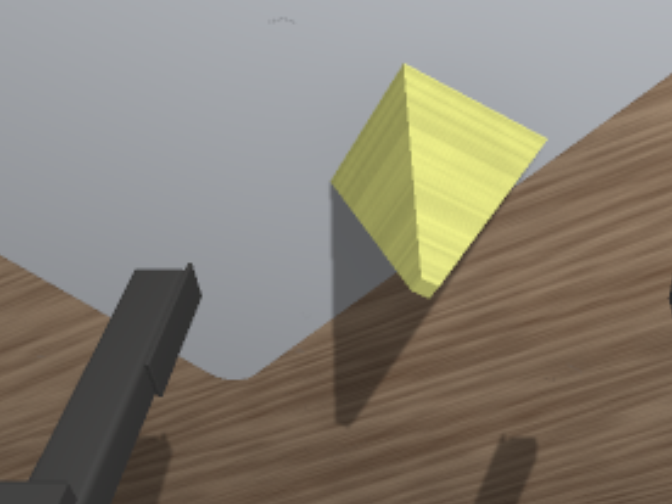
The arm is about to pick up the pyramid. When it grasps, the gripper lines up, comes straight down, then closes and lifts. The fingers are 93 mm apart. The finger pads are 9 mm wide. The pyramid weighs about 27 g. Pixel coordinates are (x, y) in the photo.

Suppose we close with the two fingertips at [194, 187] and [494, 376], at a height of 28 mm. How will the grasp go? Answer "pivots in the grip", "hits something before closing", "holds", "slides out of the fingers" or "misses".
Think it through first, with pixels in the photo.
Way in: clear.
Between the pads: nothing. They close 11 mm to the side of it.
Answer: misses
